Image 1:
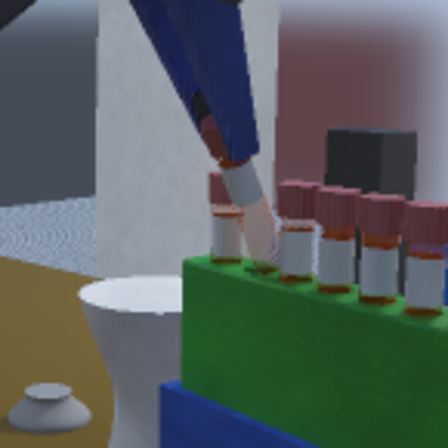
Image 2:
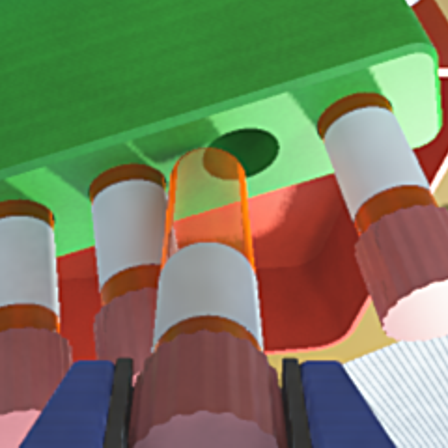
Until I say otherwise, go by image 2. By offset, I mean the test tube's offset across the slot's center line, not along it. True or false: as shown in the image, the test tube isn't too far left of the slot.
False
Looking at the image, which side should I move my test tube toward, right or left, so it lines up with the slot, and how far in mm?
Right, 5.7 mm
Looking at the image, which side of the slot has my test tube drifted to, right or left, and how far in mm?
Left, 5.7 mm
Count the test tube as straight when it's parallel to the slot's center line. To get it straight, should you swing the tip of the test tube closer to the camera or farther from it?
closer
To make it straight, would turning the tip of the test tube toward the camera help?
Yes
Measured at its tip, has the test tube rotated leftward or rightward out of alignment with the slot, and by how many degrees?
Rightward, 5.1°
